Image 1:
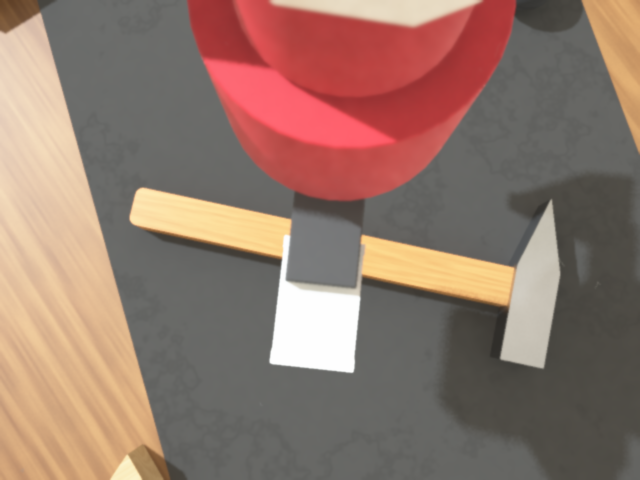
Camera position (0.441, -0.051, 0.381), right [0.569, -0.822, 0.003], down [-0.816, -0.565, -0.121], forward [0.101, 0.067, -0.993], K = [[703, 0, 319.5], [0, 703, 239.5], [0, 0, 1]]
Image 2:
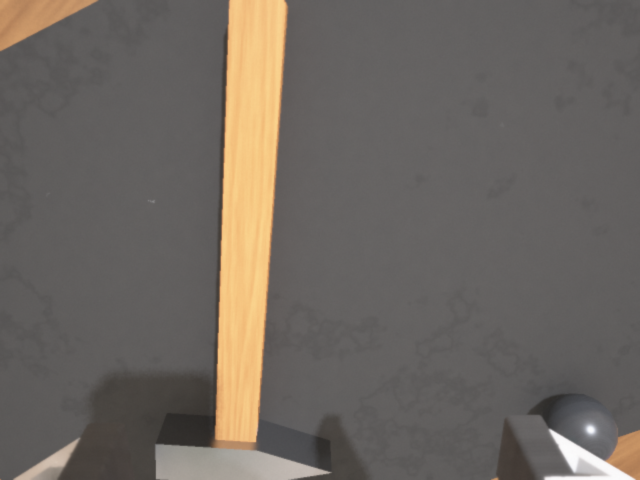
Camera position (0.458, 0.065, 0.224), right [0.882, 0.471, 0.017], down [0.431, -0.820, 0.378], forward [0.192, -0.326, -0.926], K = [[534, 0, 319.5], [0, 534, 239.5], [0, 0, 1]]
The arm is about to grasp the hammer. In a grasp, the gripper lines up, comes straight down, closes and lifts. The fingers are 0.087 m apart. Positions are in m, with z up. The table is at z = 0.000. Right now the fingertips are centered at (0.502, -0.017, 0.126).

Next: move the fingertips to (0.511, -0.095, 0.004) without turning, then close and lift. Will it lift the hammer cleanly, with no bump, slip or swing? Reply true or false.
true

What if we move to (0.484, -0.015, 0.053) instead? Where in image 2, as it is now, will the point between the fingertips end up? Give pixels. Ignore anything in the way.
(270, 273)
